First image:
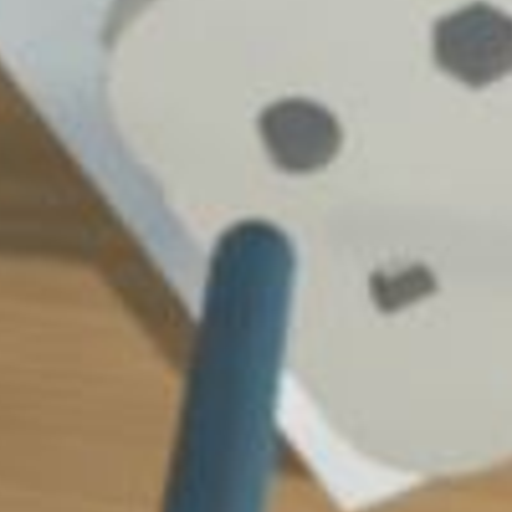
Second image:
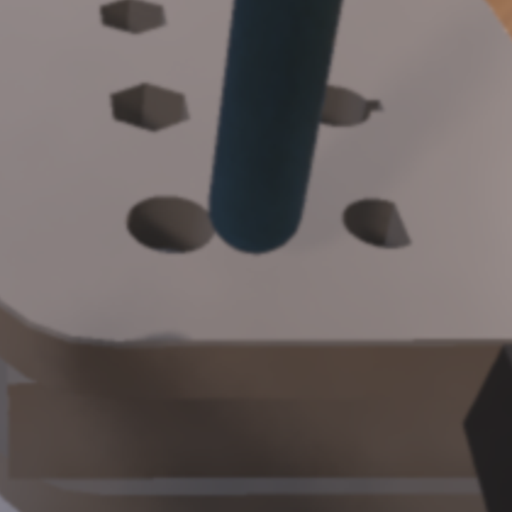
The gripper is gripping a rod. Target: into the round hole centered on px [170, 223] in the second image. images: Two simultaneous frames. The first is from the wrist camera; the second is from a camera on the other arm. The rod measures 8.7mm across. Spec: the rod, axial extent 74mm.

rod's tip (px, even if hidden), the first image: (257, 238)
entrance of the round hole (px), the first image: (297, 136)
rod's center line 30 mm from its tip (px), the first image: (228, 417)
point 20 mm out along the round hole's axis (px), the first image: (283, 239)
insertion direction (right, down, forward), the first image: [0.01, -0.51, 0.86]
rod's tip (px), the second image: (249, 241)
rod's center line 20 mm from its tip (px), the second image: (277, 64)
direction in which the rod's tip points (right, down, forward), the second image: [0.01, 0.81, 0.58]
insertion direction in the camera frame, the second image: [0.01, 0.81, 0.58]
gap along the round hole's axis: 4.9 mm
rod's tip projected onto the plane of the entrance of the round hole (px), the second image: (243, 279)
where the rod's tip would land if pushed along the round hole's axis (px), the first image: (261, 214)

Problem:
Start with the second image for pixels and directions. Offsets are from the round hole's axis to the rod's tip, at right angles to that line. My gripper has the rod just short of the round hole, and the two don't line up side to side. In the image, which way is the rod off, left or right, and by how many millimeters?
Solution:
Right, 7.9 mm

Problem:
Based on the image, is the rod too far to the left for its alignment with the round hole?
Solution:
No

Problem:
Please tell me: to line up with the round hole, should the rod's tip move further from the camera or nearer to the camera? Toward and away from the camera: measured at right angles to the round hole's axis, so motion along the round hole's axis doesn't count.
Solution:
further

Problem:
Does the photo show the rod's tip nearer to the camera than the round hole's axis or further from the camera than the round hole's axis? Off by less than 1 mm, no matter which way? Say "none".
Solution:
nearer
